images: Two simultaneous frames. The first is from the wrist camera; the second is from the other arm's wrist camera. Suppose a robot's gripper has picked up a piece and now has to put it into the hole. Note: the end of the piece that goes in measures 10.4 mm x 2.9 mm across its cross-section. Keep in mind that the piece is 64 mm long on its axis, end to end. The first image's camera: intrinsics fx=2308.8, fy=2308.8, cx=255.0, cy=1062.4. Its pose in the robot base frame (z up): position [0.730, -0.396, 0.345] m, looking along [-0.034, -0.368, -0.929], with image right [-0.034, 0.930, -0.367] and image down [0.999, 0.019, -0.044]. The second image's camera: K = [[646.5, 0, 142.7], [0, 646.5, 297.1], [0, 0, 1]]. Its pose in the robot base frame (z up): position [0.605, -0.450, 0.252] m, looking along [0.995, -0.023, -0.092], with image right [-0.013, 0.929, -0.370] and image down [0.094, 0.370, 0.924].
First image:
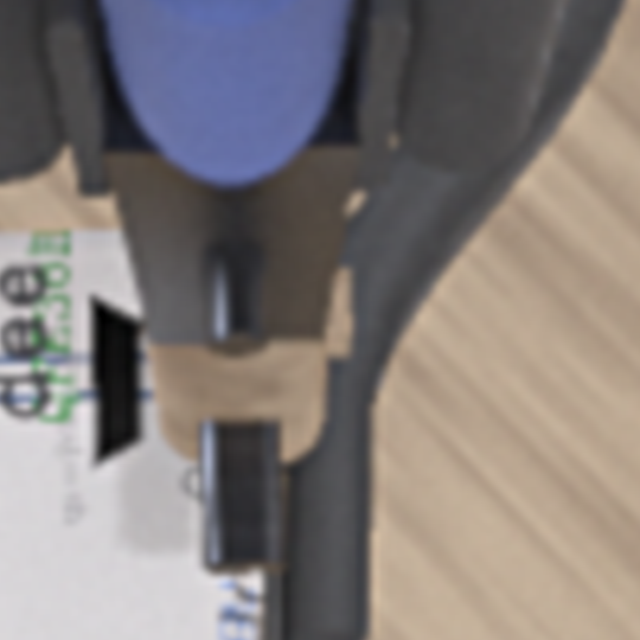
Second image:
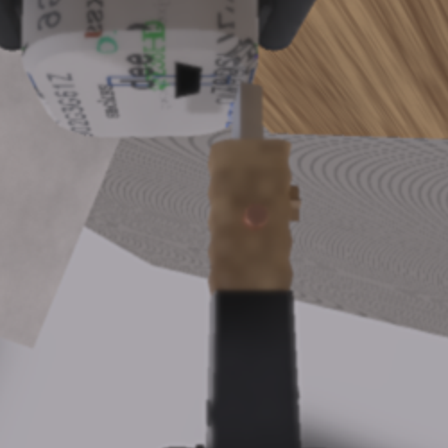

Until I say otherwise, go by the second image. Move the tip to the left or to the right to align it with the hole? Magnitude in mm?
7.4 mm left
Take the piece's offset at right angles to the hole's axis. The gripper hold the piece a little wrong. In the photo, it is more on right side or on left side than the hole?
Right side
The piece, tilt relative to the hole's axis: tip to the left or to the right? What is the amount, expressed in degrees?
0.1° right
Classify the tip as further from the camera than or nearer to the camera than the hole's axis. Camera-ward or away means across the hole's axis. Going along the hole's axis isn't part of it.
Further
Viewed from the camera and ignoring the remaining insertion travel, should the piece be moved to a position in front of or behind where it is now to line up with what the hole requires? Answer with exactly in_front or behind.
in_front
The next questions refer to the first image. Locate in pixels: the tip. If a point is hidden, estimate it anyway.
(239, 395)
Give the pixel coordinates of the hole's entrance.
(117, 380)
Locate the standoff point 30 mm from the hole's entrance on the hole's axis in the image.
(80, 178)
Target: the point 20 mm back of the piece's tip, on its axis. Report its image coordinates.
(235, 272)
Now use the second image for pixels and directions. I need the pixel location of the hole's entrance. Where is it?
(187, 81)
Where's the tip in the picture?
(247, 97)
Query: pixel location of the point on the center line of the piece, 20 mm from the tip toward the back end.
(248, 253)
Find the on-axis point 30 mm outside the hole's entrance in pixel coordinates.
(188, 319)
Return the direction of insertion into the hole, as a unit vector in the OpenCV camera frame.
[0.00, -1.00, 0.09]
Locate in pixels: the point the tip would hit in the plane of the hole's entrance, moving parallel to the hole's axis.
(246, 85)
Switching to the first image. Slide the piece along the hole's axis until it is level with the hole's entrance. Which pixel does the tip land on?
(239, 403)
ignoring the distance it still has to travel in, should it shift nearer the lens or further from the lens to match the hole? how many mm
further from the lens, 2.2 mm
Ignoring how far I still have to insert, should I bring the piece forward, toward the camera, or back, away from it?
I should bring it back.
